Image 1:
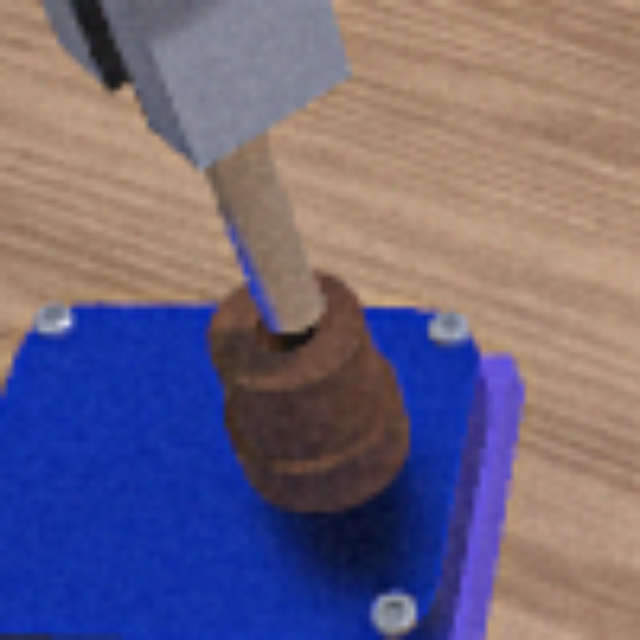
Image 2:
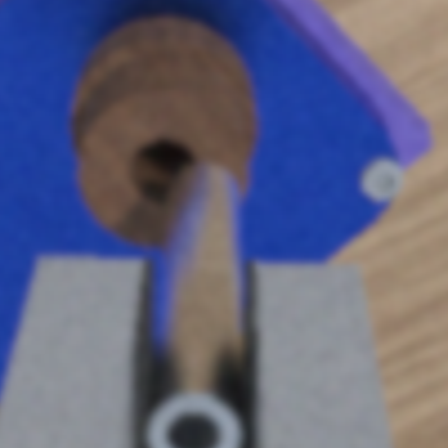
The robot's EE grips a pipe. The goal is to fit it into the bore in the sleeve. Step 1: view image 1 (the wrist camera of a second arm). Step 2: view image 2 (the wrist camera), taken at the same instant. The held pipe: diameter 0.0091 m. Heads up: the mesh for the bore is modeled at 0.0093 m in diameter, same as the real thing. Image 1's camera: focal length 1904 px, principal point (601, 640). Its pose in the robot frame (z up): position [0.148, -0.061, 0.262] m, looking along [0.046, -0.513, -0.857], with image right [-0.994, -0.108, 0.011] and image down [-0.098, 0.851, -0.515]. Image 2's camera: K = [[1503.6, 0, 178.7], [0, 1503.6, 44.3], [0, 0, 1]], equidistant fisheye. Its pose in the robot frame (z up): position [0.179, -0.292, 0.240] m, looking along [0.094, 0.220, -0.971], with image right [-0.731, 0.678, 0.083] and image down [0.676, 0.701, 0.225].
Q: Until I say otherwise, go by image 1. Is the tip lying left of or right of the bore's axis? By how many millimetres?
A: Right, 1.9 mm

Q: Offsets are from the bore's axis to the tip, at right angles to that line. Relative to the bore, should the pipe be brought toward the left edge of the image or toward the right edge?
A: It should be brought toward the left edge.

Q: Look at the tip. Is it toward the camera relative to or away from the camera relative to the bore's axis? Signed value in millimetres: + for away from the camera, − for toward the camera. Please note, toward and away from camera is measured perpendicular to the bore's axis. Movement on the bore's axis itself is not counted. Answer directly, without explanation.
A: -4.9

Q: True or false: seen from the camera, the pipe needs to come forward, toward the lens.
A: False

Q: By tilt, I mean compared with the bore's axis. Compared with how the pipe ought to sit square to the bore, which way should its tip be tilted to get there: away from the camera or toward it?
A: Away from the camera

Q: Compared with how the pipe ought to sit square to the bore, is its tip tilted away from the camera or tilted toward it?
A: Toward it
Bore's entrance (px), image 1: (284, 326)
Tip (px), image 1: (292, 309)
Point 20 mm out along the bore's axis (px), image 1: (249, 229)
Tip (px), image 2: (203, 195)
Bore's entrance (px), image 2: (163, 172)
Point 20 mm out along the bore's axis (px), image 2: (162, 234)
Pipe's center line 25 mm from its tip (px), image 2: (200, 280)
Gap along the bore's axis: 7.8 mm
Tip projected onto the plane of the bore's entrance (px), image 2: (202, 173)
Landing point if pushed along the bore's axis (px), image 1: (305, 346)
